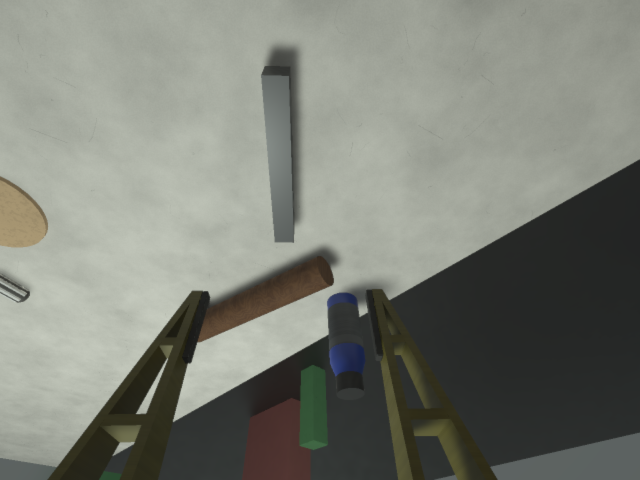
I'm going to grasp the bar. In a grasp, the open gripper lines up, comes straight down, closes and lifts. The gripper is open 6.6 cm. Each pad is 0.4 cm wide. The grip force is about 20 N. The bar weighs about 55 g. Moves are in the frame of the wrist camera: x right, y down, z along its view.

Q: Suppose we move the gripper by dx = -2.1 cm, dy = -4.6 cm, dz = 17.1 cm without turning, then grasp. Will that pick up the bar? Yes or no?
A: Yes
